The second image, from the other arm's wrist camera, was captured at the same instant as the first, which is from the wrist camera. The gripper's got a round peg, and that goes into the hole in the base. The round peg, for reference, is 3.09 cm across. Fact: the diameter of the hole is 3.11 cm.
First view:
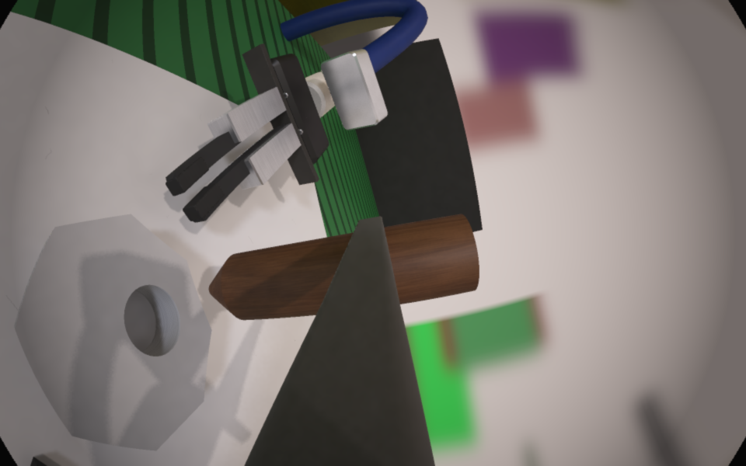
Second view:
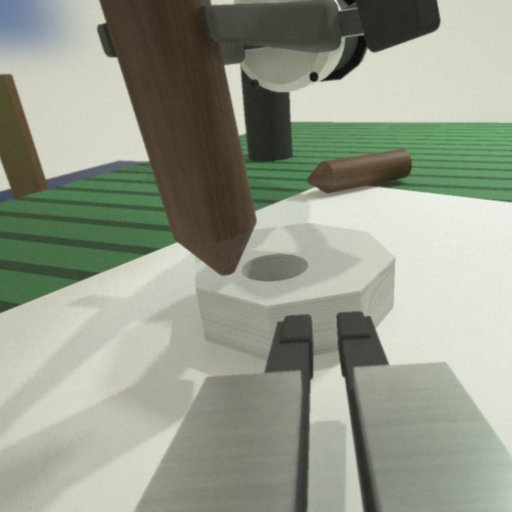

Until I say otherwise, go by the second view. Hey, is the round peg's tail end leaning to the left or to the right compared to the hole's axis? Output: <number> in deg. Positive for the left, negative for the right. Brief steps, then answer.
Tip at (227, 271)
50 mm back along its center line: (193, 141)
If it were straight, that would be at (207, 139)
The difference has a component of 13.9 px to the left
At about 3.03 px/mm, that's 13.9 / 3.03 = 4.6 mm
Its tail end leans asin(4.6 / 50) = 5° that way, so its tip points to the right
Final answer: +5
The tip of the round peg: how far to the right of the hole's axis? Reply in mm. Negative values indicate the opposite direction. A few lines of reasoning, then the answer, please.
Tip at (227, 271), hole at (274, 266)
Gap along the axis ≈ 11.6 mm
Pushed straight in, it lands at (231, 297)
Its miss has a component of 46.9 px to the left
Scale that way ≈ 2.33 px/mm
Offset = 46.9 / 2.33 = 20.1 mm
Final answer: -20.1
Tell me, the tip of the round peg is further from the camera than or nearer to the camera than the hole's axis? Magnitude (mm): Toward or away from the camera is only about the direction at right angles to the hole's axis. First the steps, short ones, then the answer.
The second view: tip at (227, 271), hole at (274, 266)
The first view: tip at (212, 289), hole at (153, 320)
Let g be the gap along the axis, d the offset away from the second view's camera, and s the offset to the right in the second view
s ≈ -20.1 mm
In the second view it looks -0.3 mm out along the axis: 0.91 g + 0.4 d + 0.02 s = -0.3
In the first view it looks -13.9 mm across the axis (down is positive): 0.89 d - 0.46 s = -13.9
Solving: g = 11.5 mm, d = -26.0 mm
Final answer: 26.0 mm nearer
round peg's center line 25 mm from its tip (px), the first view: (253, 285)
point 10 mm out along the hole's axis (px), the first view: (165, 320)
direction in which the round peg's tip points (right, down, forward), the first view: [-0.98, 0.17, 0.09]
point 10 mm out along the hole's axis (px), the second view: (272, 246)
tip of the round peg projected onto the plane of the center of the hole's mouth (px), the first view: (198, 291)
